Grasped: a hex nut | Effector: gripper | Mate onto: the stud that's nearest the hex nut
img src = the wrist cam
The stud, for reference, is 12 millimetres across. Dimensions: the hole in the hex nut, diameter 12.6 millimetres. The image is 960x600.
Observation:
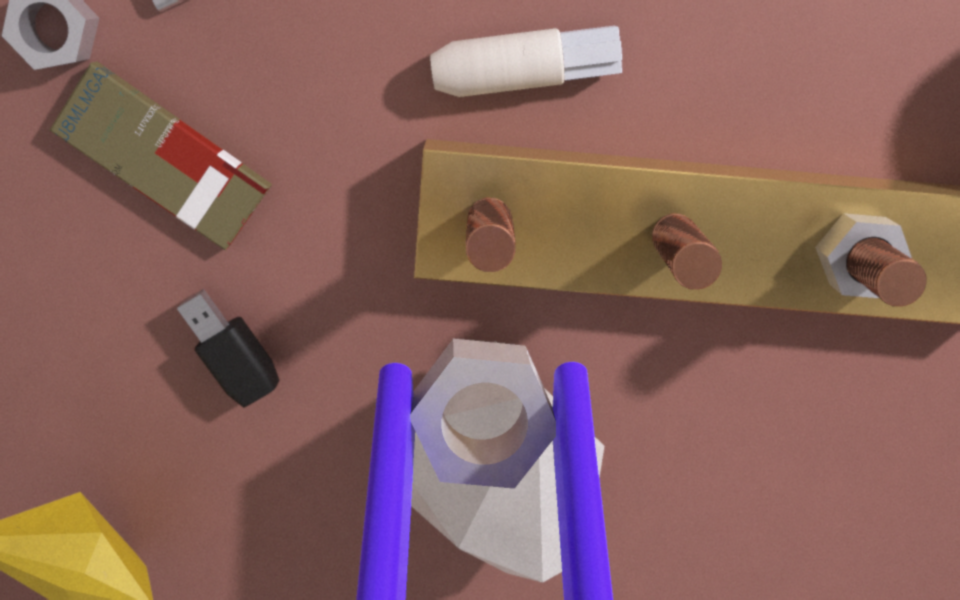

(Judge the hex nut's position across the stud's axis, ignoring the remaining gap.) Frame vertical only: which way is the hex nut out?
Toward the bottom

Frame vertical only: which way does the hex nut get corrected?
Toward the top

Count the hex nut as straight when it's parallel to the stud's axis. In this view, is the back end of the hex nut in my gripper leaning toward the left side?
No

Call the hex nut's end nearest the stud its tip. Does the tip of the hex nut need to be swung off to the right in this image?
Yes.

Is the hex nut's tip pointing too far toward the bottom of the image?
Yes

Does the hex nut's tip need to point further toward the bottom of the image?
No

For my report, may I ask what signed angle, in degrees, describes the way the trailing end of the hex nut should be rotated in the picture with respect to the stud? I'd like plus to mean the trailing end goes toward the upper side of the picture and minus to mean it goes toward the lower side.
-4°

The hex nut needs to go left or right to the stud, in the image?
Right
